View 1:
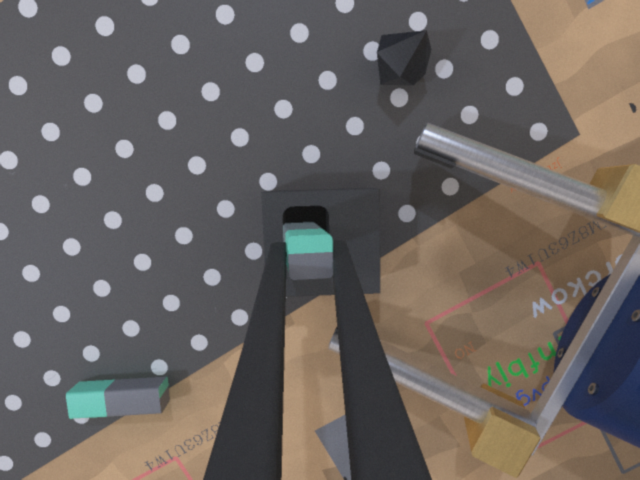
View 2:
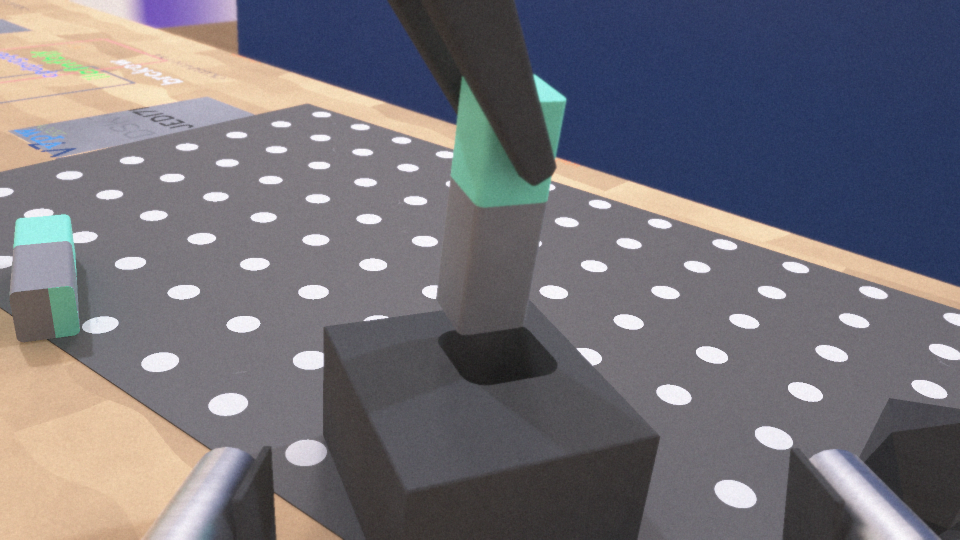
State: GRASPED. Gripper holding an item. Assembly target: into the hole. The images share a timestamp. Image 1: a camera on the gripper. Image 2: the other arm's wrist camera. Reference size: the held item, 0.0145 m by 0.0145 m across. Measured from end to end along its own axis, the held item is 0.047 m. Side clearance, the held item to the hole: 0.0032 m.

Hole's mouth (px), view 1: (306, 229)
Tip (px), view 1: (300, 239)
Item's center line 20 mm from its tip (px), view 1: (303, 245)
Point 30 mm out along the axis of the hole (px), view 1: (306, 237)
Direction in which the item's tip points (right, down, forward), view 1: [-0.11, -0.13, 0.98]
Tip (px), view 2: (479, 310)
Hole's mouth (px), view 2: (497, 352)
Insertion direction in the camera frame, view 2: [-0.08, 0.90, 0.43]
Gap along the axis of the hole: 9 mm
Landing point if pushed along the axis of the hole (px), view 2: (476, 347)
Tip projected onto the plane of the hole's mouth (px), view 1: (300, 237)
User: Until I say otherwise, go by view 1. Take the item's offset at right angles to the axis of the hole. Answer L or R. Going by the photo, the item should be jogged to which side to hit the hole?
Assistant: R
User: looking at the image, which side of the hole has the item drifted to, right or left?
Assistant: left
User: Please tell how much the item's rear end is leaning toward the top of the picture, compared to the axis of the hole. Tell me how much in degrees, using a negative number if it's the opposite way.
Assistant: 0
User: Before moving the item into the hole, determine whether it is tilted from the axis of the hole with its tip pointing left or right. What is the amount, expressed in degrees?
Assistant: Left, 5°
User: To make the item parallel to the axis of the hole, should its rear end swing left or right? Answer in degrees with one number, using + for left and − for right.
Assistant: +5
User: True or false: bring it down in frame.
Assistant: False
